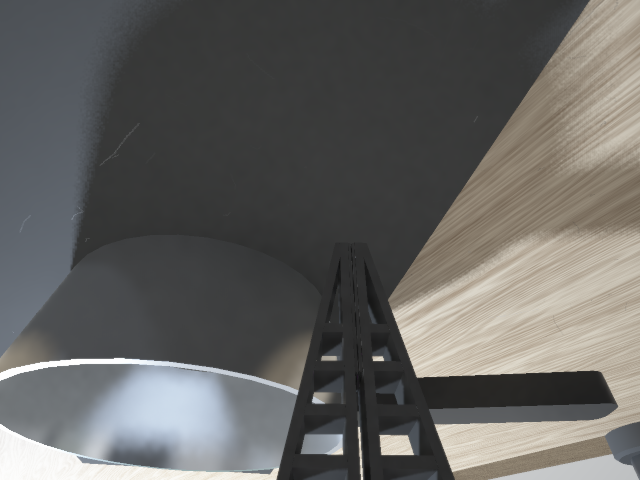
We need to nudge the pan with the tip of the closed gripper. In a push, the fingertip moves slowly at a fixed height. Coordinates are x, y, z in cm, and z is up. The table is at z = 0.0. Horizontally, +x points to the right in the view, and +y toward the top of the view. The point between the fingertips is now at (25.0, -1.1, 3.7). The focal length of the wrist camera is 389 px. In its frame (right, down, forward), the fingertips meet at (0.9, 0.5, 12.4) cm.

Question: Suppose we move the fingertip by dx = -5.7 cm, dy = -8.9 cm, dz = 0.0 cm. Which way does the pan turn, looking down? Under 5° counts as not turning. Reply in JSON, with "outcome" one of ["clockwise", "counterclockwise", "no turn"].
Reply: {"outcome": "no turn"}

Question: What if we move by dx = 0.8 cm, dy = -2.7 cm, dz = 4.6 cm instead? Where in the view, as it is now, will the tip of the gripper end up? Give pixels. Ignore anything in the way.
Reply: (378, 437)

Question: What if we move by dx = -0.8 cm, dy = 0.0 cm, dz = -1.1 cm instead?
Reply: (324, 231)

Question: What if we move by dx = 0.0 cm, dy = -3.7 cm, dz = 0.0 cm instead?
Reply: (344, 317)

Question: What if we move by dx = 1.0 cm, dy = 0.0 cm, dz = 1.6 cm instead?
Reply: (387, 299)

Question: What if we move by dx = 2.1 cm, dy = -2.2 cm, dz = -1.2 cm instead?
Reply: (400, 268)

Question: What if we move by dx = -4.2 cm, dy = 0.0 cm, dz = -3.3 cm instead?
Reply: (233, 187)

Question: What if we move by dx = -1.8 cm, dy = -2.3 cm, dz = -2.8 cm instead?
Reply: (299, 240)
